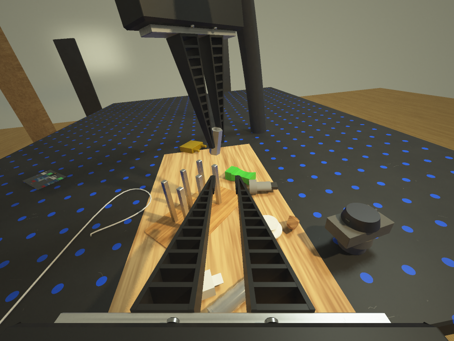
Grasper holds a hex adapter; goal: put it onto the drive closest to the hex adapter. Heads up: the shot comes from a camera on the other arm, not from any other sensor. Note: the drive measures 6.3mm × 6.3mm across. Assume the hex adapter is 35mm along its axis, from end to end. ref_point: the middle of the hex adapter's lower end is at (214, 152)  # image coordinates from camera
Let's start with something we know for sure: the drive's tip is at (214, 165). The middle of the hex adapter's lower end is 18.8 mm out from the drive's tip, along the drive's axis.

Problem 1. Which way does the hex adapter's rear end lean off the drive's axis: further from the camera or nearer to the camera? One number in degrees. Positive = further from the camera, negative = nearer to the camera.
-7
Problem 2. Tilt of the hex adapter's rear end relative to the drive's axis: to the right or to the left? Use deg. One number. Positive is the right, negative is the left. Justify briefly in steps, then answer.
Leading end at (214, 152)
30 mm back along its center line: (216, 132)
If it were straight, that would be at (211, 131)
The difference has a component of 4.3 px to the right
At about 0.77 px/mm, that's 4.3 / 0.77 = 5.6 mm
Its rear end leans asin(5.6 / 30) = 11° that way, so its leading end points to the left
So: 11
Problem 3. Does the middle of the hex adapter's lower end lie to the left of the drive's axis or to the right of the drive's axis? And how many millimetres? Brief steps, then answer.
Leading end at (214, 152), drive at (214, 165)
Gap along the axis ≈ 18.8 mm
Pushed straight on, it lands at (215, 164)
Its miss has a component of 1.7 px to the right
Scale that way ≈ 0.7 px/mm
Offset = 1.7 / 0.7 = 2.4 mm
So: Right, 2.4 mm
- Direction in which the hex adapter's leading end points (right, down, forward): [-0.12, 0.81, 0.57]
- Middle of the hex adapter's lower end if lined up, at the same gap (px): (212, 153)
